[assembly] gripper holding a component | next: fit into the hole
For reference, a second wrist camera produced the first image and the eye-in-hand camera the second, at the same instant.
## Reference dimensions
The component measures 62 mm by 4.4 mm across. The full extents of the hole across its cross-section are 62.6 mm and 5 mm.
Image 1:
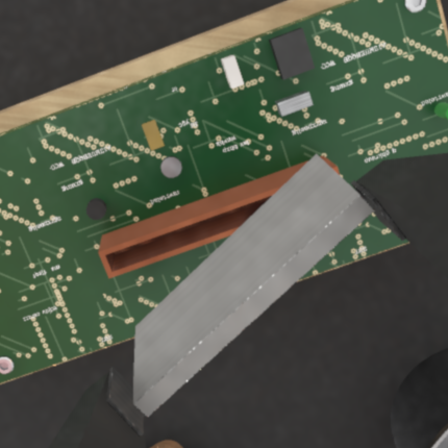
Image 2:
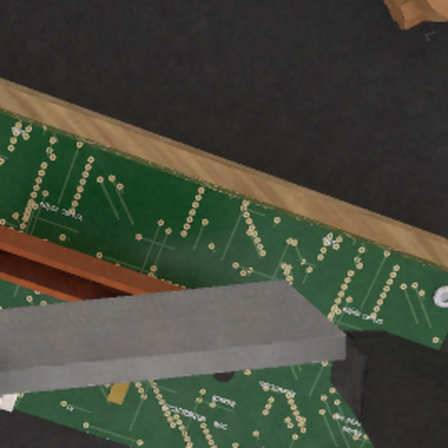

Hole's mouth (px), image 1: (220, 223)
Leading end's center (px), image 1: (228, 248)
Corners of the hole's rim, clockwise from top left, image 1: (105, 255), (333, 173), (338, 191), (112, 272)
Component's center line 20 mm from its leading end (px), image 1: (238, 277)
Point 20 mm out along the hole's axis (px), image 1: (227, 245)
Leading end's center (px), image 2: (137, 304)
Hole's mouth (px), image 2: (126, 303)
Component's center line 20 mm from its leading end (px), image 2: (148, 333)
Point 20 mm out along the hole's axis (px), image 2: (134, 332)
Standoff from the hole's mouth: 11.7 mm
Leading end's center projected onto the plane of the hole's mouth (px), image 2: (132, 289)
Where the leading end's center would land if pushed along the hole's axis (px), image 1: (224, 236)
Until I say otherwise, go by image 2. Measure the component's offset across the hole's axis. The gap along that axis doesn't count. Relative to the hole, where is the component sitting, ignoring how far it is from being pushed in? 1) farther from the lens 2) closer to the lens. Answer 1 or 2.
2
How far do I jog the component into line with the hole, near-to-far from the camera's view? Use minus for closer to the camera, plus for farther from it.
+2.8 mm
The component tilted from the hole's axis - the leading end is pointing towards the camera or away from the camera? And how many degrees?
1° away
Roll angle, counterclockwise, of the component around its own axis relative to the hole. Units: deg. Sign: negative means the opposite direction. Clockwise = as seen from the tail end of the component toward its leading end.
25
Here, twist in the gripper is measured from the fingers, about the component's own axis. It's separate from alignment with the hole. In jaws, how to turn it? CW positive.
+6°
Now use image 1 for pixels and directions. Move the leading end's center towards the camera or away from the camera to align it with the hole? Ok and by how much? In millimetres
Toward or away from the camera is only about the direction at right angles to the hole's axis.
3.5 mm towards
